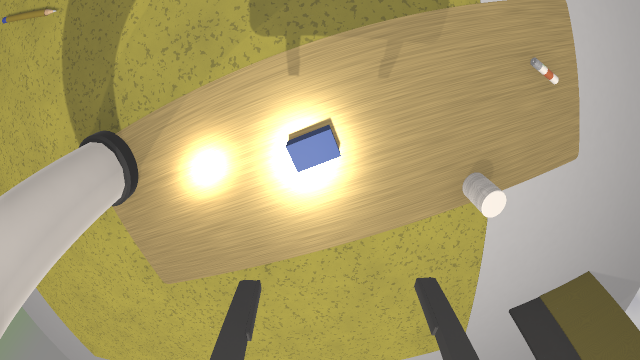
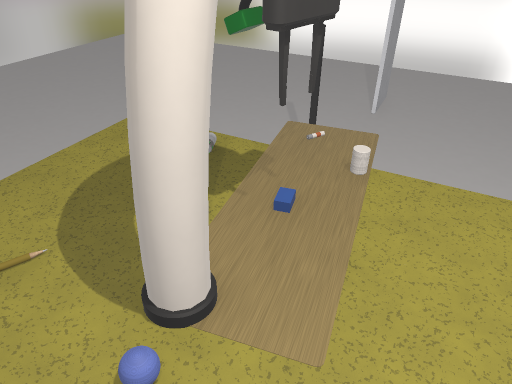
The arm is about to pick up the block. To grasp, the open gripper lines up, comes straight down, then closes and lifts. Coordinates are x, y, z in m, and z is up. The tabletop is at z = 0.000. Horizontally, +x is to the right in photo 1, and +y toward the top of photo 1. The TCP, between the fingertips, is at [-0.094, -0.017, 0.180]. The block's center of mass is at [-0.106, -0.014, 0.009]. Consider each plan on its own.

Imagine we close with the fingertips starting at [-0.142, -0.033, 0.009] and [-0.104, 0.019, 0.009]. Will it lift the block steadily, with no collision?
No

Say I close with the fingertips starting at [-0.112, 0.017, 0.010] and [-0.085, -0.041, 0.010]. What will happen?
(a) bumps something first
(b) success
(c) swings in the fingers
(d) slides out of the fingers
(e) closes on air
b

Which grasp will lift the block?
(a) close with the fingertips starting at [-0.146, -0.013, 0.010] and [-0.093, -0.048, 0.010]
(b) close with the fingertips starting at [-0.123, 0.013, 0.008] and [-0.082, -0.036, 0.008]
(b)

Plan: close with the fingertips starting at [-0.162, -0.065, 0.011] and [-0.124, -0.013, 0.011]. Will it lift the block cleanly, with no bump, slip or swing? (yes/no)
no

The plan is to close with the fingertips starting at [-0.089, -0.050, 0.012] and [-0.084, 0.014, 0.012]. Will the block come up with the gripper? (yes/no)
no
